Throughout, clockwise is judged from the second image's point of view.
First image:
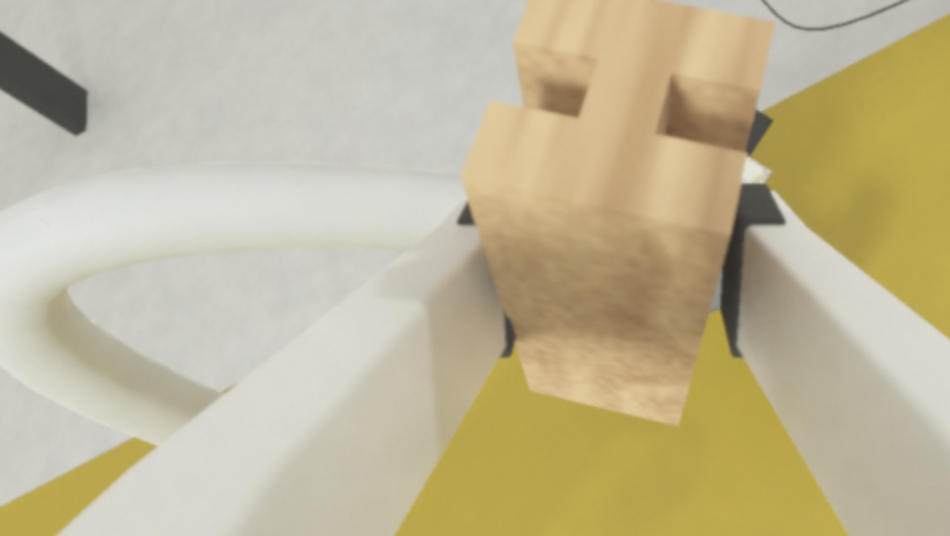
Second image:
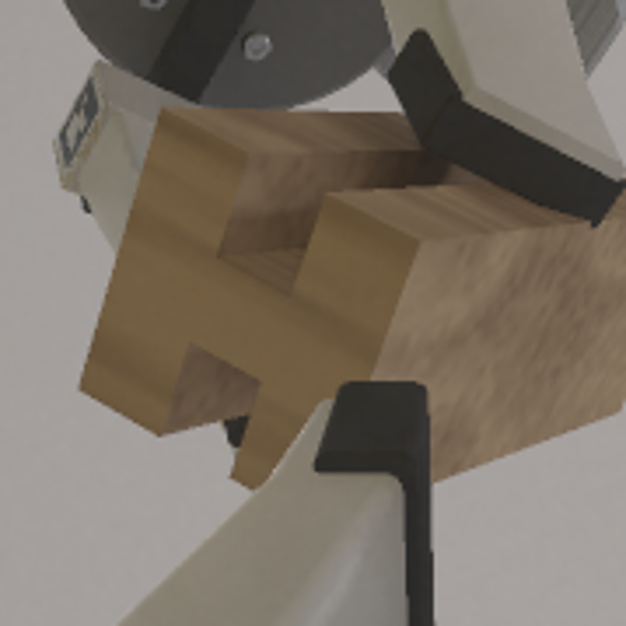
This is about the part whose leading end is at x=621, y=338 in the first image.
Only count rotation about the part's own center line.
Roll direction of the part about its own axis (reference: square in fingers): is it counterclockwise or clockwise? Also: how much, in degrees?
counterclockwise, 14 degrees

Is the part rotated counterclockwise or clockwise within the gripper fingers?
counterclockwise
